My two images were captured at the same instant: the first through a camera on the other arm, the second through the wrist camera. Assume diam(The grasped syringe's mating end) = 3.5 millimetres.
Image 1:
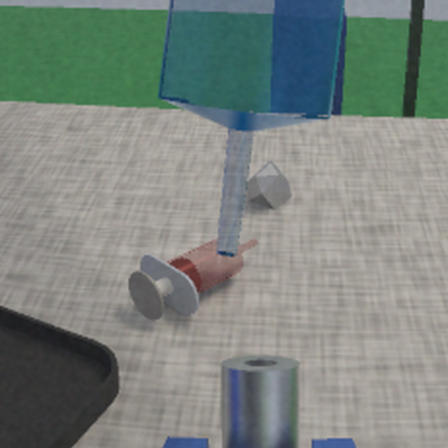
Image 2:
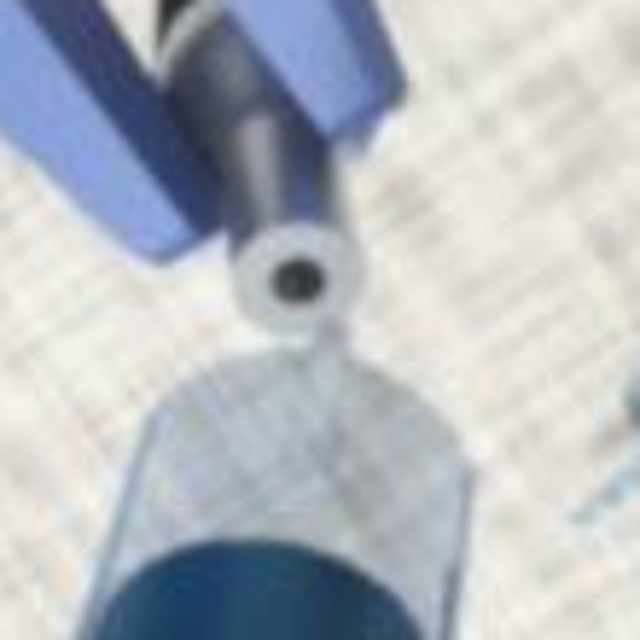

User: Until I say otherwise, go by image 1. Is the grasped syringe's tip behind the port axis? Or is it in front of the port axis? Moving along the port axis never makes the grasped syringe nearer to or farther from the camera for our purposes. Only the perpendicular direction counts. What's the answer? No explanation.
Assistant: in front

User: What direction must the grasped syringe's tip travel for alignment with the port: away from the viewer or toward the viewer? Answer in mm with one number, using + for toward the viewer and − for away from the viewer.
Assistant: -3

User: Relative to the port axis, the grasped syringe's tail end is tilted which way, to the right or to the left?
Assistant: right

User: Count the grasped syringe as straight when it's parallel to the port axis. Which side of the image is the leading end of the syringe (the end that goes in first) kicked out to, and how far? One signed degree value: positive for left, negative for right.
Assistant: 7°

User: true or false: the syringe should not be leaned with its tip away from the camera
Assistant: true

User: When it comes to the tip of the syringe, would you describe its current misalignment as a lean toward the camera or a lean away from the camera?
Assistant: Away

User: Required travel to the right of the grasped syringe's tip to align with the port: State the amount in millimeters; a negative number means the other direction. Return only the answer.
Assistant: 5

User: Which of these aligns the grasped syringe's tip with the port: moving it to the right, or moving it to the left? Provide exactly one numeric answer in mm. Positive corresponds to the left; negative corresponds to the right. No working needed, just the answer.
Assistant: -5
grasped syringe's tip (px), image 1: [226, 254]
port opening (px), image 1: [260, 363]
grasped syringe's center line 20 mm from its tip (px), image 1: [243, 109]
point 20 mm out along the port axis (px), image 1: [260, 224]
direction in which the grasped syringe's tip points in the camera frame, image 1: [-0.12, 0.99, -0.03]
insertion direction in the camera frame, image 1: [0.00, 0.98, -0.18]
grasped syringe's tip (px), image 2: [332, 335]
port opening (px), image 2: [298, 281]
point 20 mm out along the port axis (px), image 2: [317, 428]
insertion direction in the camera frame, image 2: [0.01, -0.42, 0.91]
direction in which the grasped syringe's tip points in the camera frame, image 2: [0.20, -0.38, 0.90]
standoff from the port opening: 16 mm
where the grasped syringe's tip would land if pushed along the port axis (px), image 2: [315, 223]
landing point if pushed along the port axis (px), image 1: [226, 367]
